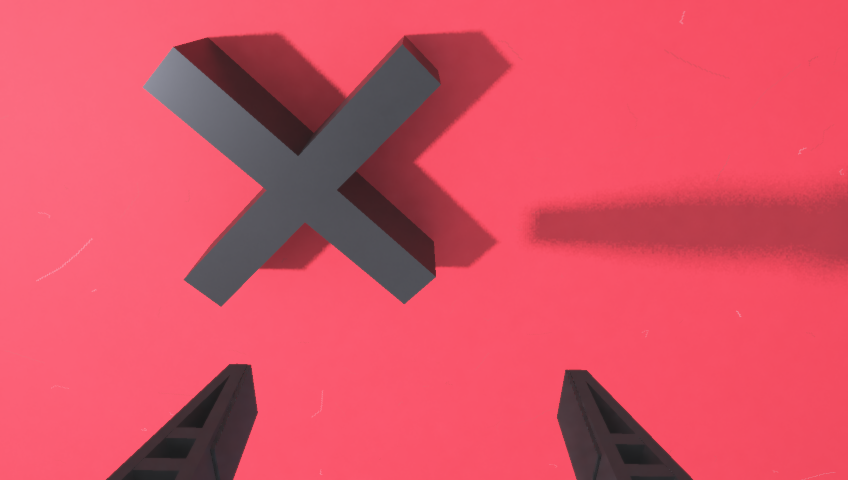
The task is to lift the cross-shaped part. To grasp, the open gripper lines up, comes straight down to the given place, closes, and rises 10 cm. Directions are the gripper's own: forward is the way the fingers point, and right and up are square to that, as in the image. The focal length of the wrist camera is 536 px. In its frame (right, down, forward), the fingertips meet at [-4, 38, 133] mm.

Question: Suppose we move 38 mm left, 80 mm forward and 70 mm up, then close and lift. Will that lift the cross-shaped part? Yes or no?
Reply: No

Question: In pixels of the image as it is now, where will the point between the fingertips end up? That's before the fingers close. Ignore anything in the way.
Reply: [299, 51]

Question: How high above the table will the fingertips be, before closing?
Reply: 18 mm

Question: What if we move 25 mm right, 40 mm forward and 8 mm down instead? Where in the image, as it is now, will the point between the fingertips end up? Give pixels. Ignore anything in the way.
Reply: [488, 327]

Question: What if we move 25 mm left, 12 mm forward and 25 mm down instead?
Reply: [321, 428]

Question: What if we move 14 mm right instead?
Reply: [463, 392]

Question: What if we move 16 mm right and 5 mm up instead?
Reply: [472, 376]
